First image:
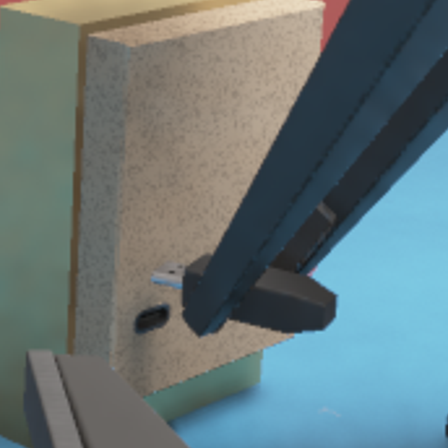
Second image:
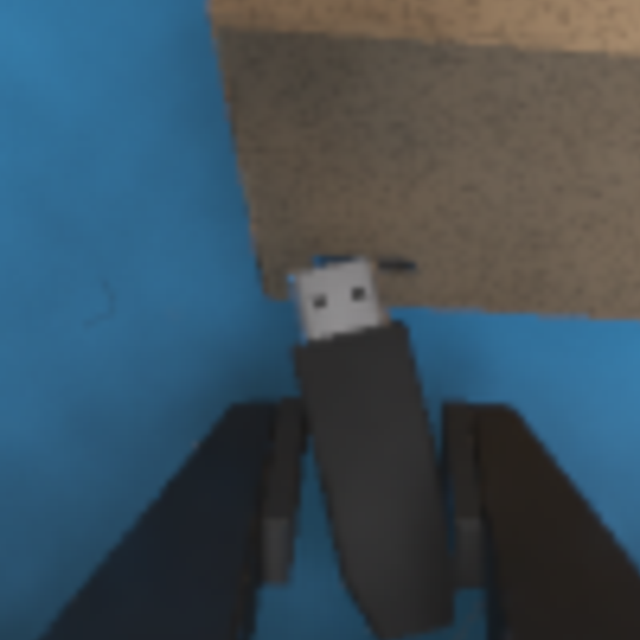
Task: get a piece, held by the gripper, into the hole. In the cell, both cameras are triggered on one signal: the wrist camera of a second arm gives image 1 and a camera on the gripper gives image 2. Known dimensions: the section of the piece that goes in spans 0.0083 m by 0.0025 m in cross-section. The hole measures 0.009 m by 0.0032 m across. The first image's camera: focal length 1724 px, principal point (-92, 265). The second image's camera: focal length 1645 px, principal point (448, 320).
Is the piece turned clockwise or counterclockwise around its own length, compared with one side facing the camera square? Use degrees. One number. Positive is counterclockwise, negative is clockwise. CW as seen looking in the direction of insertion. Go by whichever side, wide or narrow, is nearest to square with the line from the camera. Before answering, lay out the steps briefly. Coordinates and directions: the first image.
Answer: Across its tip, its midline runs from (159, 277) to (159, 265)
Square to the camera, that would run from (157, 277) to (161, 265)
So it's rolled about 24° counterclockwise
Answer: +24

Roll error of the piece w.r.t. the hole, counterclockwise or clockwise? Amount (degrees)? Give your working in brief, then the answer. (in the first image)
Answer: Across its tip, its midline runs from (159, 277) to (159, 265)
Matched to the hole, that would run from (159, 277) to (160, 265)
So it's rolled about 1° counterclockwise
Answer: 1° counterclockwise

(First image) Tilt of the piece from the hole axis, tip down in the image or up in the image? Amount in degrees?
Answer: 6° down

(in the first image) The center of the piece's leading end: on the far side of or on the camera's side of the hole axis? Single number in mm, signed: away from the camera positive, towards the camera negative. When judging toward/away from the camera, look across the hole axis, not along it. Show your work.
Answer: The first image: tip at (159, 271), hole at (152, 318)
The second image: tip at (331, 266), hole at (366, 264)
Let g be the gap along the axis, d the offset away from the first image's camera, and s the offset downward in the first image
s ≈ -9.1 mm
In the first image it looks -1.9 mm out along the axis: 0.8 g + 0.6 d + 0.01 s = -1.9
In the second image it looks -3.1 mm across the axis (right is positive): 0.9 d - 0.44 s = -3.1
Solving: g = 3.7 mm, d = -7.9 mm
Answer: -7.9

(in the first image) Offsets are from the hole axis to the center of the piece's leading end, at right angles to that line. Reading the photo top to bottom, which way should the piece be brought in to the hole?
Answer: Toward the bottom

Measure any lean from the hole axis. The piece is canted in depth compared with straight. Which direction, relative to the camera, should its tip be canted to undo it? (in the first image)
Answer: Away from the camera

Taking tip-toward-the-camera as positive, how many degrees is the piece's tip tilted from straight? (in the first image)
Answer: 15 degrees
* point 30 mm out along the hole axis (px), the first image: (275, 365)
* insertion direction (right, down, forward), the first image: [-0.65, -0.26, 0.71]
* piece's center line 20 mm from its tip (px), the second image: (379, 478)
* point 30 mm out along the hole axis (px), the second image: (347, 568)
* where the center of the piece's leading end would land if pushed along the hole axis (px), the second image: (334, 227)
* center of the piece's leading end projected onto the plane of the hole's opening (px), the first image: (144, 266)

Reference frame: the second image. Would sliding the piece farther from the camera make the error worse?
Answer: No

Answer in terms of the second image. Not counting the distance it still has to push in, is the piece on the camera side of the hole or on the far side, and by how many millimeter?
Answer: On the camera side, 11.7 mm.
